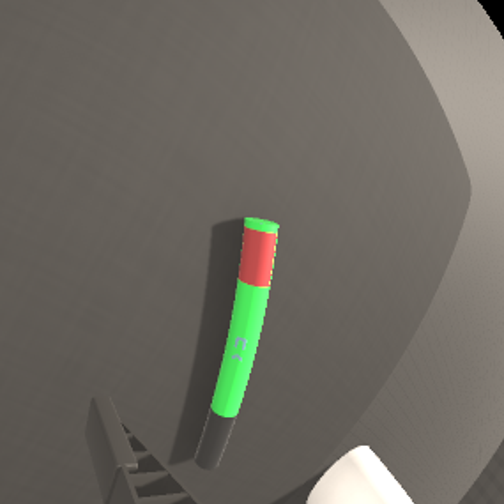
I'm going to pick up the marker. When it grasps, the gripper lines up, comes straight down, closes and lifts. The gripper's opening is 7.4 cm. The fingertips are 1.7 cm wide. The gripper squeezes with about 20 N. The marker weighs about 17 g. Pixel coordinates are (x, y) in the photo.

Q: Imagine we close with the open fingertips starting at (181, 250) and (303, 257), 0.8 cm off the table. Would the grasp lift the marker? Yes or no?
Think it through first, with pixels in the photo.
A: Way in: clear.
The fingers overlap it by 0.9 cm from their tips.
Width at the pads: 1.6 cm
Once gripped, the pads press on it head-on.
Weight: about 17 g
Center of mass: (237, 361), 5.5 cm horizontally from the middle of where it's gripped
The pads can hold that.
Answer: Yes
